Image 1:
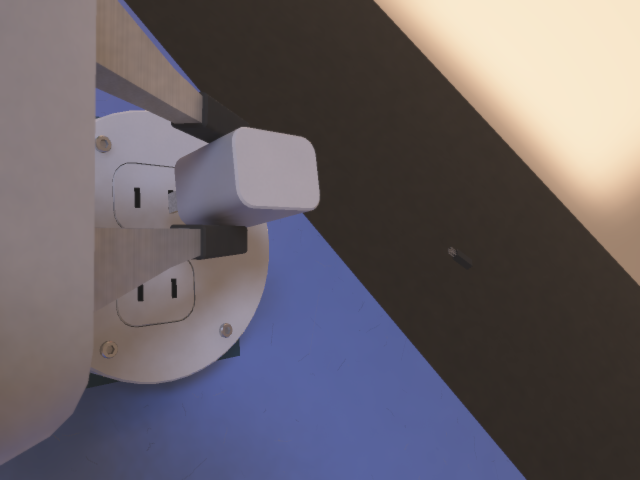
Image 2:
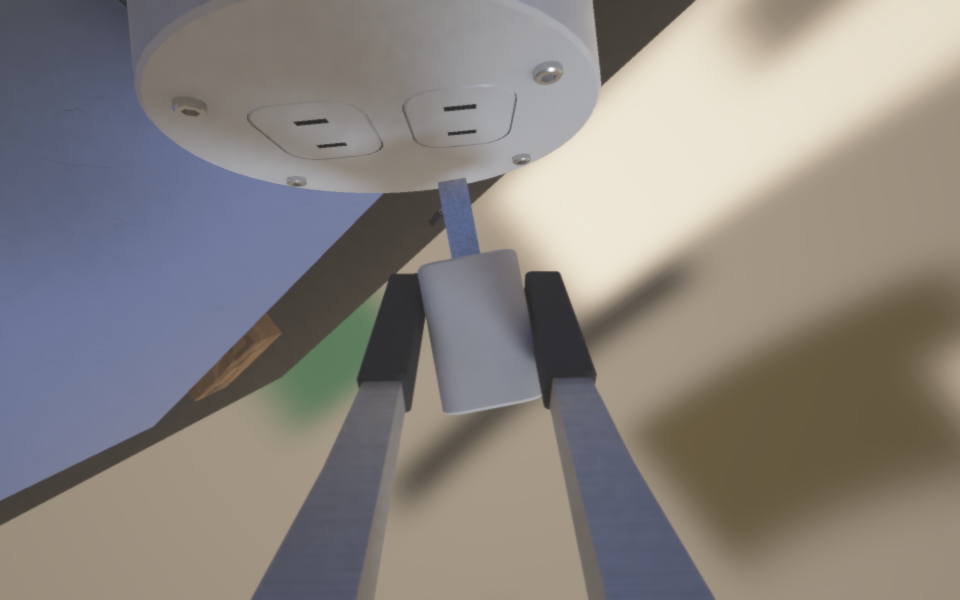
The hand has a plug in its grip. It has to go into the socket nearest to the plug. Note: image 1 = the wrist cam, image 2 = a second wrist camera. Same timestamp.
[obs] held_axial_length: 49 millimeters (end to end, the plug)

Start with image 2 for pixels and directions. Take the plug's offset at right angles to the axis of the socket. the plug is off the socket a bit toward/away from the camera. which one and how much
away, 4.0 mm
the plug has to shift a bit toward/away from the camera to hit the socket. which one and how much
toward, 4.0 mm
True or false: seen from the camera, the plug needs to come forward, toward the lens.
True
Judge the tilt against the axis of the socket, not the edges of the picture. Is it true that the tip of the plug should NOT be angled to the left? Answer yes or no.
yes
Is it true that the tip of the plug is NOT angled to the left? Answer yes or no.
no
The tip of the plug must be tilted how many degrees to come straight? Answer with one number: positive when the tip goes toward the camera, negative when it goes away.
+3°
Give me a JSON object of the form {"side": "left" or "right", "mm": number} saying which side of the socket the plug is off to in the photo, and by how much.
{"side": "left", "mm": 3.3}
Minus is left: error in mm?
-3.3 mm
